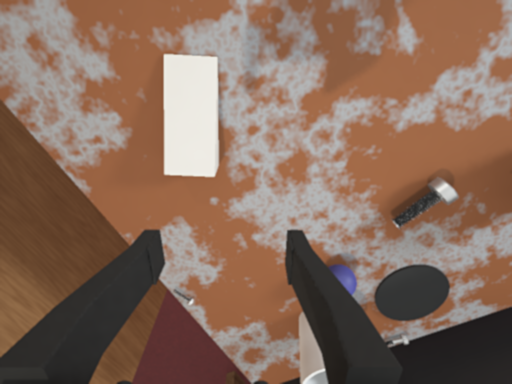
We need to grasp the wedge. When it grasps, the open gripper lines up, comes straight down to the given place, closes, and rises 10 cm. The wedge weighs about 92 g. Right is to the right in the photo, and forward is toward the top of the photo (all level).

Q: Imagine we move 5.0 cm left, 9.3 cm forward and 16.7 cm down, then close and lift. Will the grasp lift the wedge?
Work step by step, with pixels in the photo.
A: Open fingertips: [147, 54] and [217, 55]
Their height above the table: 0.9 cm
Way in: clear.
Between the pads: nothing. They close 0.3 cm short of it.
Answer: No.

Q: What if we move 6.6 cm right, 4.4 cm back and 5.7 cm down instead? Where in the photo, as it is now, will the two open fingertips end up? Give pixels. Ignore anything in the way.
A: [278, 249] and [360, 249]

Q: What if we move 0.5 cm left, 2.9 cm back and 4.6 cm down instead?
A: [180, 241] and [270, 241]

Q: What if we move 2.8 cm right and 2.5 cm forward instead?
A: [213, 203] and [345, 203]

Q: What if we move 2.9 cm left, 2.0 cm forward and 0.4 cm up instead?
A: [92, 217] and [227, 217]
